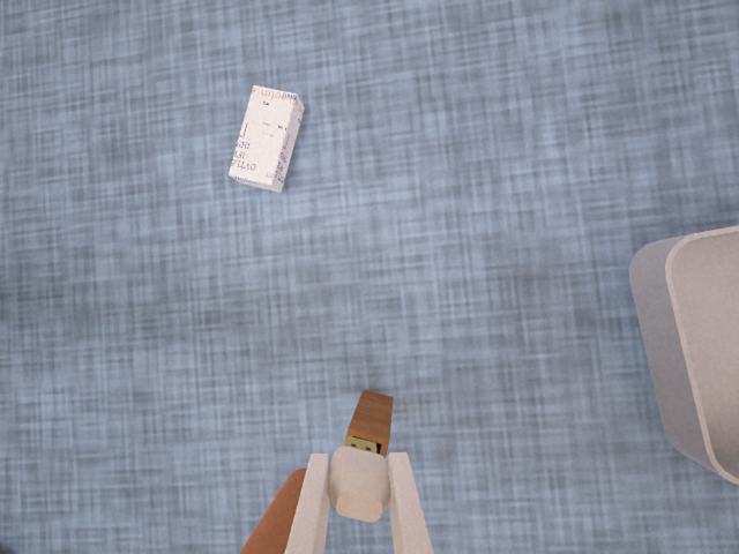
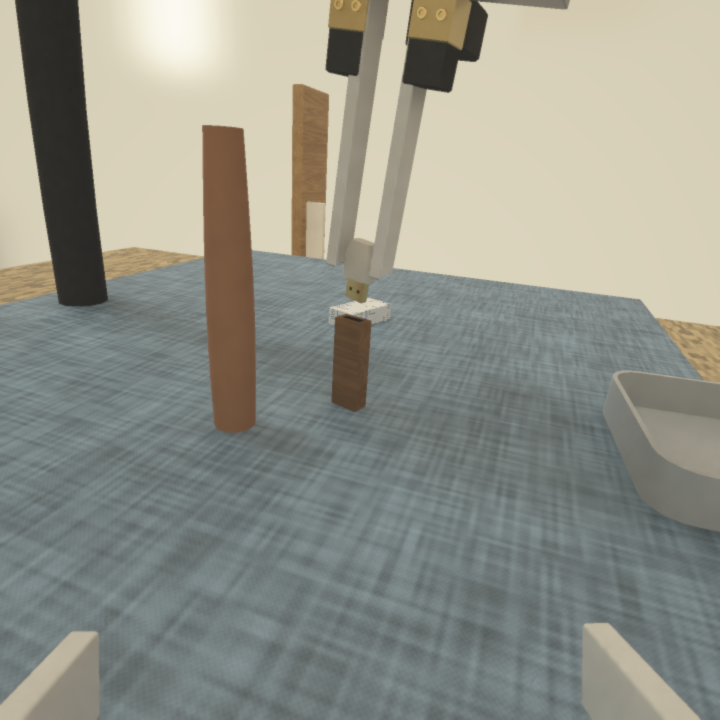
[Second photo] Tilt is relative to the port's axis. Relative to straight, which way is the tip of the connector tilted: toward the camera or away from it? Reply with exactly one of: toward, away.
away
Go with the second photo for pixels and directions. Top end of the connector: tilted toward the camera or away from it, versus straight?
Toward
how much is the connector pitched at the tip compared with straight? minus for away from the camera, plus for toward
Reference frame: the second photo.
-7°
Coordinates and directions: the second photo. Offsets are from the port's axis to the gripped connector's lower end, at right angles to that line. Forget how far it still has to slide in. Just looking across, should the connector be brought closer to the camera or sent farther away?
closer
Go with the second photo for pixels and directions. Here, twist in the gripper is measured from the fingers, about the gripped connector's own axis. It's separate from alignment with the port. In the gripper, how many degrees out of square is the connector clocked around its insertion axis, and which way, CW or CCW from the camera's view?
15° CW
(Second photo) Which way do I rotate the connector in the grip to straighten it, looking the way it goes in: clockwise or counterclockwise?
counterclockwise
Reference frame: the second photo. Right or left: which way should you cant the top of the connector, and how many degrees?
Left, 5 degrees
